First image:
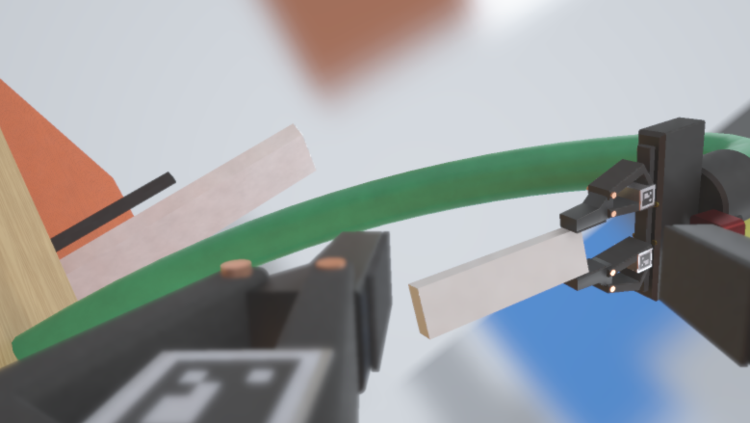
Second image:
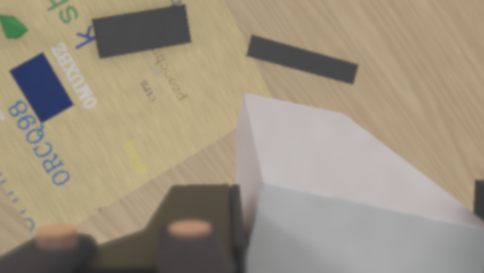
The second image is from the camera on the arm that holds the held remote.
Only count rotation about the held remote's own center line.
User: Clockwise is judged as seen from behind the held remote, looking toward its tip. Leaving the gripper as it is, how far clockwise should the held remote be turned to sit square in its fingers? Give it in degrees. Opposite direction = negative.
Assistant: -13
